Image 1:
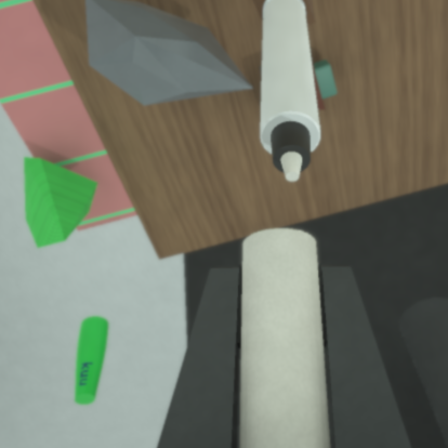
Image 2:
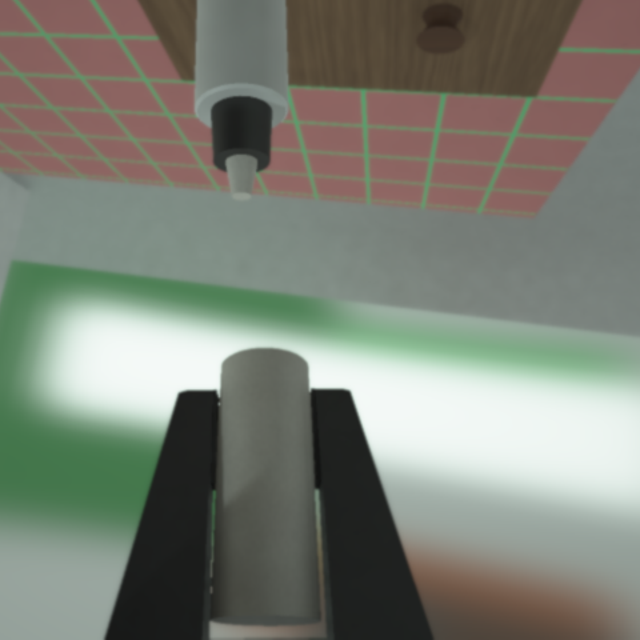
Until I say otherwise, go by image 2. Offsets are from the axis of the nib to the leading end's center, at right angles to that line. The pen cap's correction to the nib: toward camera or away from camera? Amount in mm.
Toward camera, 8 mm.

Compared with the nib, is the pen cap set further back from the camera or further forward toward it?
Further back

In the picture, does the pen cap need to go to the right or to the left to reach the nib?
It needs to go to the left.

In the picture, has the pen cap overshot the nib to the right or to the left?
It has overshot to the right.

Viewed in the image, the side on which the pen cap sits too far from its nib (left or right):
Right

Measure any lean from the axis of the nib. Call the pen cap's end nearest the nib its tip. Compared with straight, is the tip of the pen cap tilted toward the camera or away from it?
The tip is tilted 17° away from the camera.

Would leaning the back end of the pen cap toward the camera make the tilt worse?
Yes

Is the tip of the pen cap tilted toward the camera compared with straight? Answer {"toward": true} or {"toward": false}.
{"toward": false}
